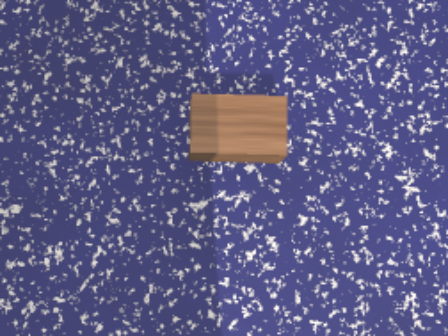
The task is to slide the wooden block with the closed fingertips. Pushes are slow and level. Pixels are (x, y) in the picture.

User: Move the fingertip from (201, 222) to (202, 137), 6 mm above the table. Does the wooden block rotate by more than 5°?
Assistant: Yes.
